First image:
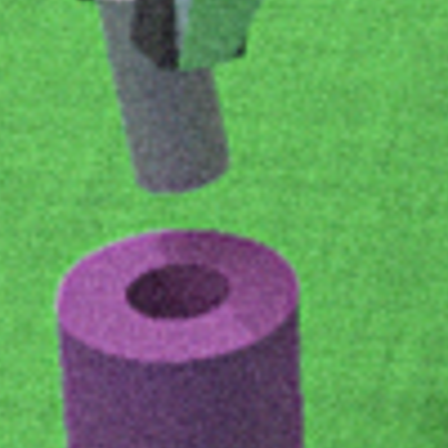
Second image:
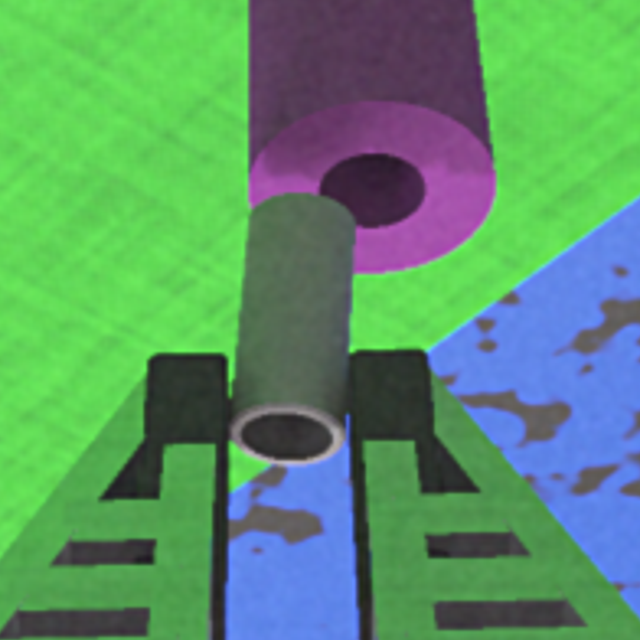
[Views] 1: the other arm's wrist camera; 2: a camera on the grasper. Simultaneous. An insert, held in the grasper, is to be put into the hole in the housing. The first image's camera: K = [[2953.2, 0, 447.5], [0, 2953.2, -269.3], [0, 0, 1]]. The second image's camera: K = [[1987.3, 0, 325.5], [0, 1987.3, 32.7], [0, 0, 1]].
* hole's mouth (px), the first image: [177, 291]
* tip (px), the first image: [183, 169]
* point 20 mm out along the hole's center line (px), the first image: [164, 59]
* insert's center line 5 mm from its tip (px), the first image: [171, 113]
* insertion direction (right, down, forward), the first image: [0.01, 0.93, 0.37]
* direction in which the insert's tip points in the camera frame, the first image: [0.15, 0.92, 0.36]
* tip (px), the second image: [301, 225]
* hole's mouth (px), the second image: [372, 191]
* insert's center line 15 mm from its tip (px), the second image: [288, 408]
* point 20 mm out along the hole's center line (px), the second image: [385, 405]
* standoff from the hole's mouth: 6.9 mm
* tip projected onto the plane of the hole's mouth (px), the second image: [300, 156]
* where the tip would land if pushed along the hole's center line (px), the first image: [187, 246]
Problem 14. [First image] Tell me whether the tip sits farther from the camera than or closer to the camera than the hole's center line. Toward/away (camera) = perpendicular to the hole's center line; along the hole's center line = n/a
farther
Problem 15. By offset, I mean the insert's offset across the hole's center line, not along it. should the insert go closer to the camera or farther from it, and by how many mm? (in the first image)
closer to the camera, 6.5 mm
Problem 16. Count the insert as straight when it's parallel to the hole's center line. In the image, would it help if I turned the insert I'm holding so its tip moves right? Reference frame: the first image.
No
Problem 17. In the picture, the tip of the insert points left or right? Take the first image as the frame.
right
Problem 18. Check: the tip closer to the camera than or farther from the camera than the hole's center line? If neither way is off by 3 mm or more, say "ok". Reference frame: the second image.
closer
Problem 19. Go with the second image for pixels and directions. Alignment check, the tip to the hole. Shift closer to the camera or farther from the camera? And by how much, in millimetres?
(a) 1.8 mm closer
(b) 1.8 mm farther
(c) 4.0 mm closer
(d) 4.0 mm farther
d
